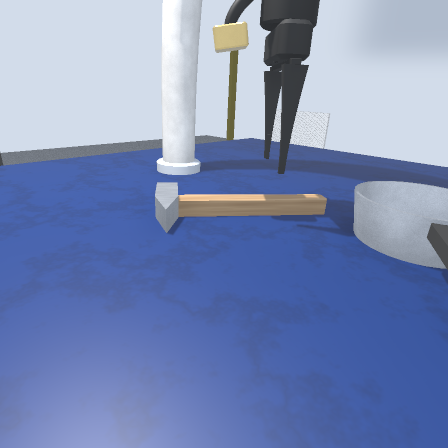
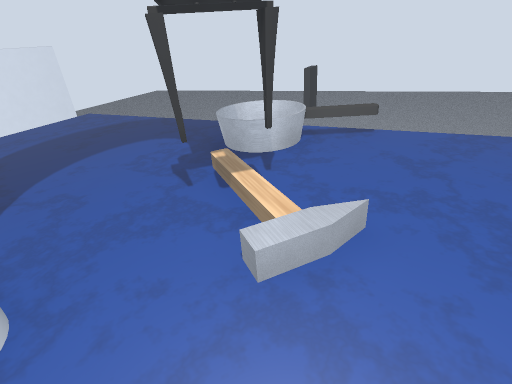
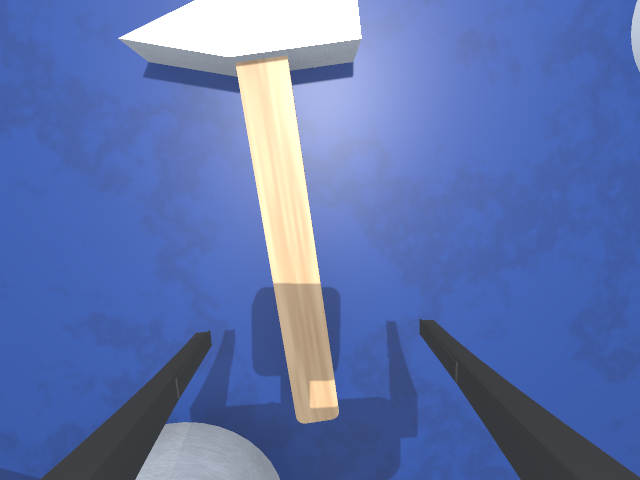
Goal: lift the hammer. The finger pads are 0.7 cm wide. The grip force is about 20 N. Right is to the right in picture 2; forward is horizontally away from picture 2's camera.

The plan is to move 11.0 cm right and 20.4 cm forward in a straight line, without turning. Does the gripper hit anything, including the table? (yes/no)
no
